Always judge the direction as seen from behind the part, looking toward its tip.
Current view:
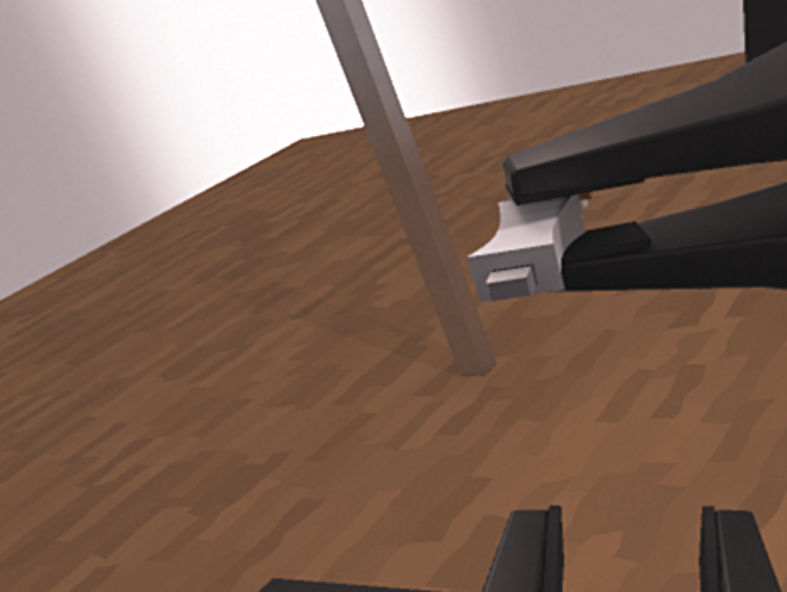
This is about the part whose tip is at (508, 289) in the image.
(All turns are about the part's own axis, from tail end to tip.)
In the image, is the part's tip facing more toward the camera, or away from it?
toward
